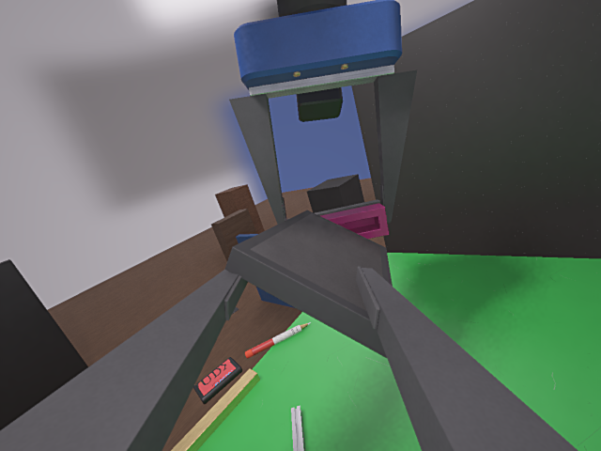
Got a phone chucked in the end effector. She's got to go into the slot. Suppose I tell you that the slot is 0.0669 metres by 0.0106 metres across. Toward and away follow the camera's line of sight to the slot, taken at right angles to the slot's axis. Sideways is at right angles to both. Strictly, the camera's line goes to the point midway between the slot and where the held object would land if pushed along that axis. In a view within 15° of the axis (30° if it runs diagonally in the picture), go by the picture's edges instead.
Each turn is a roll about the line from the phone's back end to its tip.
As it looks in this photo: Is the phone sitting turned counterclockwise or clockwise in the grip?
Clockwise

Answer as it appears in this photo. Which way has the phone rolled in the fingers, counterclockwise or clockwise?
Clockwise

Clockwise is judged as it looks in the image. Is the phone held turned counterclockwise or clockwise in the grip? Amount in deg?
21 deg clockwise
